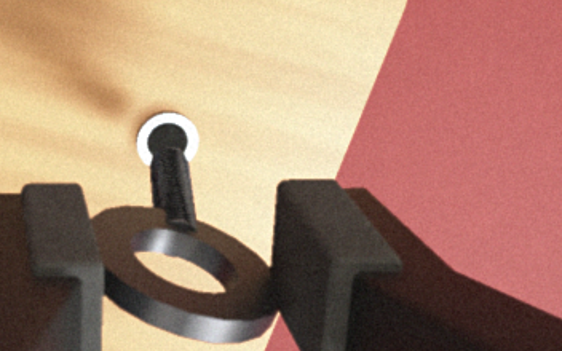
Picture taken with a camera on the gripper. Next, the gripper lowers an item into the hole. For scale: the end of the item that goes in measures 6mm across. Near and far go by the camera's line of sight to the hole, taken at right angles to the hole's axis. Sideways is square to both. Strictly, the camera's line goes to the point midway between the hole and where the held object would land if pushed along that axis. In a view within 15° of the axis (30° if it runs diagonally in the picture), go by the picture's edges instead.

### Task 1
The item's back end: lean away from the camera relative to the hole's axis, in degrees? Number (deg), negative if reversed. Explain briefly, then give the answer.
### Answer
Tip at (169, 163)
30 mm back along its center line: (178, 260)
If it were straight, that would be at (207, 244)
The difference has a component of 4.3 px away from the camera
At about 7.01 px/mm, that's 4.3 / 7.01 = 0.6 mm
Its back end leans asin(0.6 / 30) = 1° that way, so its tip points towards the camera
Answer: 1

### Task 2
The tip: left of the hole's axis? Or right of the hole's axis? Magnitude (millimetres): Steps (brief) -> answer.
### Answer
Tip at (169, 163), hole at (167, 142)
Gap along the axis ≈ 9.3 mm
Pushed straight in, it lands at (159, 143)
Its miss has a component of 7.6 px left
Scale that way ≈ 6.39 px/mm
Offset = 7.6 / 6.39 = 1.2 mm
Answer: left, 1.2 mm

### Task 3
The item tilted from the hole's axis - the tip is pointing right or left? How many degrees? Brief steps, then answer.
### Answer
Tip at (169, 163)
30 mm back along its center line: (178, 260)
If it were straight, that would be at (207, 244)
The difference has a component of 32.9 px left
At about 7.83 px/mm, that's 32.9 / 7.83 = 4.2 mm
Its back end leans asin(4.2 / 30) = 8° that way, so its tip points right
Answer: right, 8 degrees

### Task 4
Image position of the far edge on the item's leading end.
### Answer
(176, 179)

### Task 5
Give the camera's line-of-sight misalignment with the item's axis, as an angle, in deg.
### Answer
25 degrees

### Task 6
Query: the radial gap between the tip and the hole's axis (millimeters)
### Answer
1.3 mm
